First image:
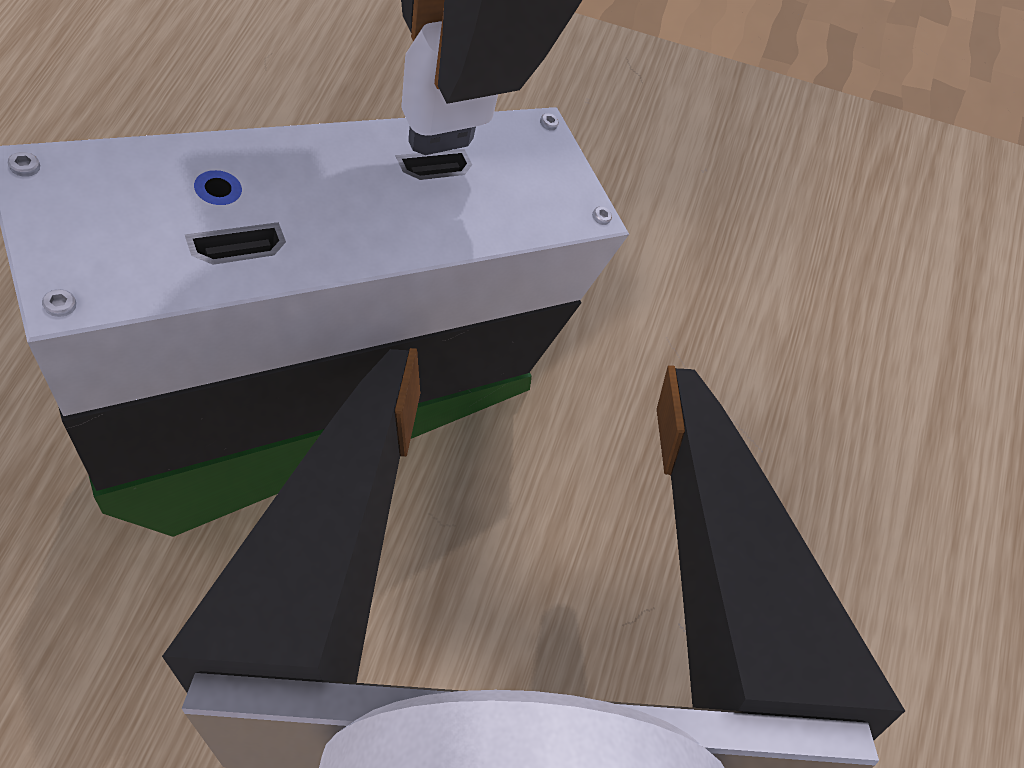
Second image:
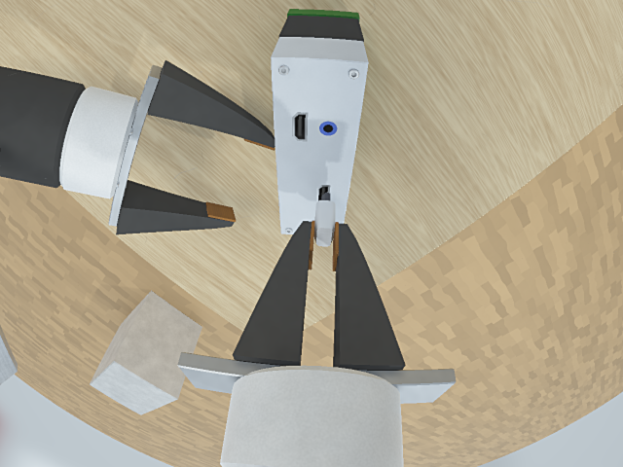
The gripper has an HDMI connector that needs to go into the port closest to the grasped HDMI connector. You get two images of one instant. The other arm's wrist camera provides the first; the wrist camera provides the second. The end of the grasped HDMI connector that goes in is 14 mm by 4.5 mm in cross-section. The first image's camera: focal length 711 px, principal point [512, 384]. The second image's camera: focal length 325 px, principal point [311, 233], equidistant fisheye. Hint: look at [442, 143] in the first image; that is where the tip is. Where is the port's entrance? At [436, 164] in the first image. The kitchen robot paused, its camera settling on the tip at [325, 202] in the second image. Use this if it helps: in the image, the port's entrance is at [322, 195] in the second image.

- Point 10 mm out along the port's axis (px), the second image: [322, 208]

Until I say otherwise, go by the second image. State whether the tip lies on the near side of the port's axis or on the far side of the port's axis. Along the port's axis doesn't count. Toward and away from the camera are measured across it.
Far side

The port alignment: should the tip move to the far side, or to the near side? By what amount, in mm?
Near side, 1 mm
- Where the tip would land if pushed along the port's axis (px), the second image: [325, 196]
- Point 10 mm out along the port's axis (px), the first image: [448, 130]

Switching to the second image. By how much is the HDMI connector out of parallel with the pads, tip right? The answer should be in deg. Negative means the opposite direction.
0
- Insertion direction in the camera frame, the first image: [-0.33, 0.45, 0.83]
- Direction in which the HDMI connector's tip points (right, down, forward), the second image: [0.06, -0.69, 0.72]

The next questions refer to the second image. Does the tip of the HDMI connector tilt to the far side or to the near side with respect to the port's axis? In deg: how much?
Far side, 9°

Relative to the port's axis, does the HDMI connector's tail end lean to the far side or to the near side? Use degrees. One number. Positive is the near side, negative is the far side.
9
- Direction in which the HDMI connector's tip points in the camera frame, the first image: [-0.20, 0.40, 0.90]
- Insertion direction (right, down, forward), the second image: [0.05, -0.80, 0.60]
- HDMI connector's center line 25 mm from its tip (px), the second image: [324, 233]

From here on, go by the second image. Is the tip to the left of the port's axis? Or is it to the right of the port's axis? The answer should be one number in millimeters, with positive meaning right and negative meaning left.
2
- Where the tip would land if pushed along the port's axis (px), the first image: [437, 158]
